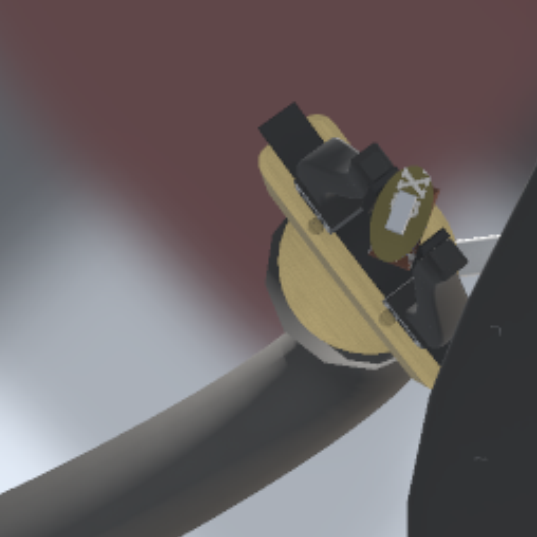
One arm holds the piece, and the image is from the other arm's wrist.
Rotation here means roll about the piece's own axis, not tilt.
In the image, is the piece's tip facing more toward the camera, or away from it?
toward
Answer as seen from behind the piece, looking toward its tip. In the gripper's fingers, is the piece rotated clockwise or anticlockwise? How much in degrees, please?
31.1° clockwise
